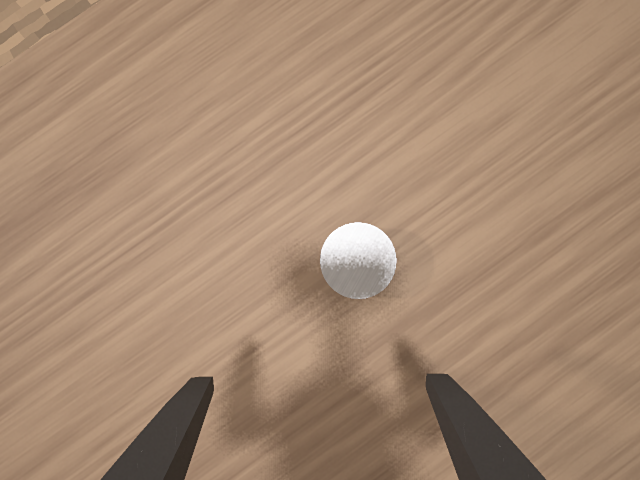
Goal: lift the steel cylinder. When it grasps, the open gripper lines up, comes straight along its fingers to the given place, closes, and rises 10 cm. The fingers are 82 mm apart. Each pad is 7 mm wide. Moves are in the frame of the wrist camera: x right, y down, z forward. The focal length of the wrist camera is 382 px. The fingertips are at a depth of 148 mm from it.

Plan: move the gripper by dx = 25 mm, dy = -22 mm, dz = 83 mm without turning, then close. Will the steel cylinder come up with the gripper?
No
